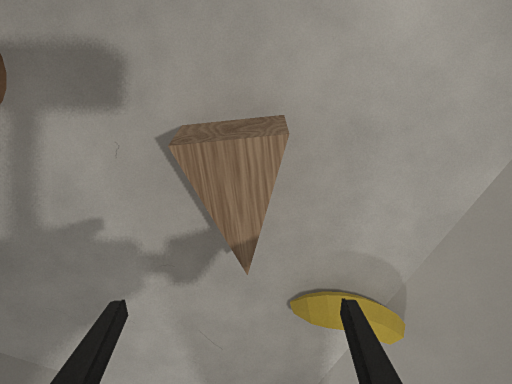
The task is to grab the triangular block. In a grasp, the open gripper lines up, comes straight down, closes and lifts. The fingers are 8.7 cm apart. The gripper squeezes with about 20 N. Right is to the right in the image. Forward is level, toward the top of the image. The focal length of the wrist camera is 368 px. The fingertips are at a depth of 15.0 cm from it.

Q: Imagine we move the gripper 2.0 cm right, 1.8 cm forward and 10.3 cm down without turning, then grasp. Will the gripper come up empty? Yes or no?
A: Yes

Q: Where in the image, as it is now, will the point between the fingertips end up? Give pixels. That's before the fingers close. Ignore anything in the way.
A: (273, 169)

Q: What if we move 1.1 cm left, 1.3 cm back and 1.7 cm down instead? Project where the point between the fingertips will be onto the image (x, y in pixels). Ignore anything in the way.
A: (212, 302)

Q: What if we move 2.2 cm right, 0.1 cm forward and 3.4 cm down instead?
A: (281, 255)
